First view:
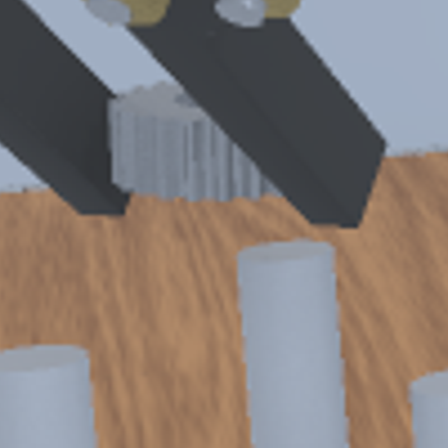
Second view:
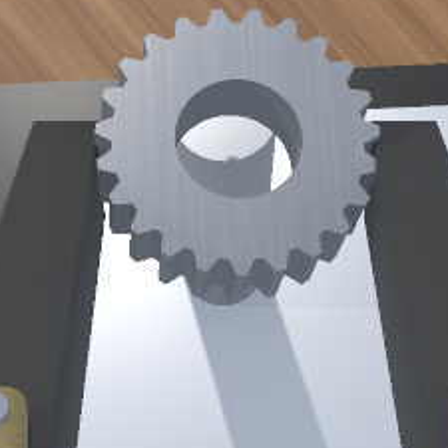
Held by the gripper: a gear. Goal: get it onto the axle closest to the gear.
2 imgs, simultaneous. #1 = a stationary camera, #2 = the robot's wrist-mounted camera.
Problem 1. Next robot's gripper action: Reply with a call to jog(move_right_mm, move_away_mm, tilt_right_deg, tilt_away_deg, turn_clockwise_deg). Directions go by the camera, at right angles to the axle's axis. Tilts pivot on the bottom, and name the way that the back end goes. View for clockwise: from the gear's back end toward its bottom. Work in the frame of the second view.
jog(-0.8, 10.5, -4, 0, 0)
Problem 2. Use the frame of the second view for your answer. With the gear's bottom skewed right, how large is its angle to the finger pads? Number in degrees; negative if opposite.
-4
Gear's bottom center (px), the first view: (227, 175)
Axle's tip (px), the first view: (284, 251)
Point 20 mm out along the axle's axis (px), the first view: (270, 76)
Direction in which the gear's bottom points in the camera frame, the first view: [0.00, 0.98, 0.20]
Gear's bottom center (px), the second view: (231, 171)
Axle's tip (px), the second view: (224, 111)
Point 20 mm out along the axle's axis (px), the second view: (225, 26)
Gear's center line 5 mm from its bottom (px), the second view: (235, 152)
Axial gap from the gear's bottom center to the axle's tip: 11 mm
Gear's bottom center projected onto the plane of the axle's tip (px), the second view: (230, 209)
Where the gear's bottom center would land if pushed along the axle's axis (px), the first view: (235, 271)
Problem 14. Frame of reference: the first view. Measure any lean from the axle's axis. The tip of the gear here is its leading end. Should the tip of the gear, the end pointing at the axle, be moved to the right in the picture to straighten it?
Yes
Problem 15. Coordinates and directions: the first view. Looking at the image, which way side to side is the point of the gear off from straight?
Left
